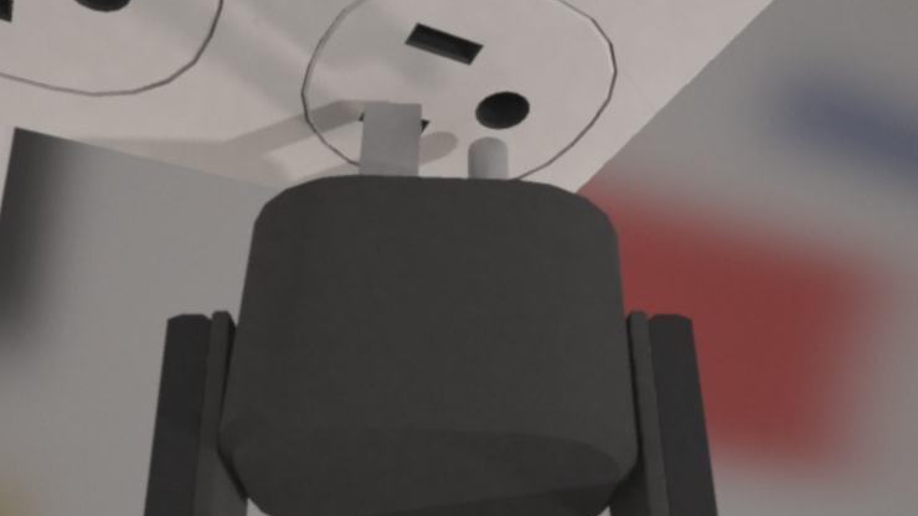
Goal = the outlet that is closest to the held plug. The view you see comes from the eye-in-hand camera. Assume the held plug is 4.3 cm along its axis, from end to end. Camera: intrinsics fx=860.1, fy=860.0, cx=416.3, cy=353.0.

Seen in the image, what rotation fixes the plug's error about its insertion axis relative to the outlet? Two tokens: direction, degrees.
clockwise 26
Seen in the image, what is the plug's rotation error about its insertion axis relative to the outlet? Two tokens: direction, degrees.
anticlockwise 26
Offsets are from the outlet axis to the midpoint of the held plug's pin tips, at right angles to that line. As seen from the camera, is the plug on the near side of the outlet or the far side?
far
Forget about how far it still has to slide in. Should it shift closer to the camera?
Yes
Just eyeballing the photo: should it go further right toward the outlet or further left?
It should go further right.
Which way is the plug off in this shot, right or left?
It's off to the left.
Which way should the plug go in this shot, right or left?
It should go right.
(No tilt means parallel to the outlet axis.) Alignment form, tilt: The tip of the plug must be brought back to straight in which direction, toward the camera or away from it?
The tip must be brought back 3° toward the camera.
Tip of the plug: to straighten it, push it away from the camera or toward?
Toward
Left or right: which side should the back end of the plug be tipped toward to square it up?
Right
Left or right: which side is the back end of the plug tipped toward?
Left
